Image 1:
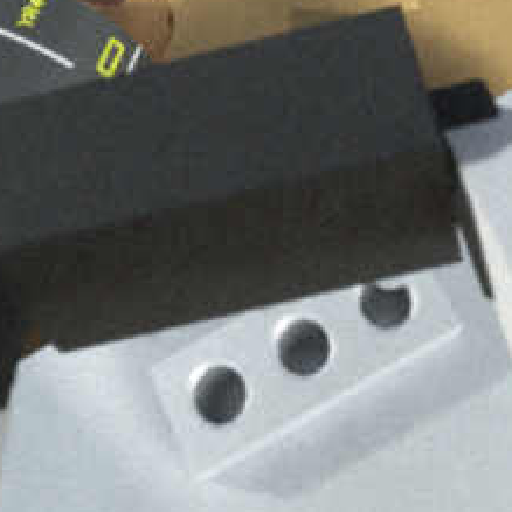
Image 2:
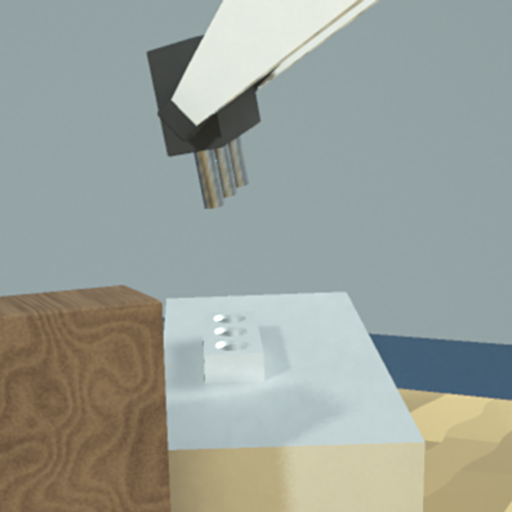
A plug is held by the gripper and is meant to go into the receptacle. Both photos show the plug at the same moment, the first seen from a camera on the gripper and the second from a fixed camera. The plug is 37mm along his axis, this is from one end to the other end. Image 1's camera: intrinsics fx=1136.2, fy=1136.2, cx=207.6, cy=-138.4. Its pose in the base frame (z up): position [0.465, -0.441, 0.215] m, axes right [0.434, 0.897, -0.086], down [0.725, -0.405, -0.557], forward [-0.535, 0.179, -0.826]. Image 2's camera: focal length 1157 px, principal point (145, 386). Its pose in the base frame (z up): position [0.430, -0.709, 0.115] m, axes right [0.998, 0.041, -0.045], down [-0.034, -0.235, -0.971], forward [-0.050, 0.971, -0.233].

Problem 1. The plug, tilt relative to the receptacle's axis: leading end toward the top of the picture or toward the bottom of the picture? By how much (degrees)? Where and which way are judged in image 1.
8.6 deg down
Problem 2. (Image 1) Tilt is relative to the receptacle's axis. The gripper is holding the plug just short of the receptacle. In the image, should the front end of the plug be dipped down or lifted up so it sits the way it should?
up
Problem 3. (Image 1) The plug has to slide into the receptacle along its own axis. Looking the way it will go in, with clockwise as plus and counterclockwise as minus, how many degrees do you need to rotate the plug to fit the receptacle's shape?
-16.2°
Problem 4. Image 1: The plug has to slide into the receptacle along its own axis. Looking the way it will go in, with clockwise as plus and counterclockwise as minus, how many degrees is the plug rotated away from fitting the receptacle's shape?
+16.2°
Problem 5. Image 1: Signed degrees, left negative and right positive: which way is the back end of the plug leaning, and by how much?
-3.6°
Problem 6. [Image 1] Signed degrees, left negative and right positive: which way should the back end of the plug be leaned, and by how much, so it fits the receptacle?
+3.6°
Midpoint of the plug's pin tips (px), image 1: (274, 291)
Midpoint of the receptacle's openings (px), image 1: (303, 346)
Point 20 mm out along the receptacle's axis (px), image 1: (285, 317)
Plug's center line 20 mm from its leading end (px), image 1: (233, 212)
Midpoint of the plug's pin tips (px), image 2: (227, 195)
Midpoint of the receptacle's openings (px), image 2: (231, 331)
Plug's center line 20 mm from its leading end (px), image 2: (211, 110)
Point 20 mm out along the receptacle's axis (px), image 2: (229, 251)
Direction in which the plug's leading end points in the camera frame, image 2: [0.21, 0.93, 0.30]
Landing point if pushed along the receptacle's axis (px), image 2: (231, 331)
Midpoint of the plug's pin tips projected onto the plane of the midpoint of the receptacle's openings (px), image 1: (305, 345)
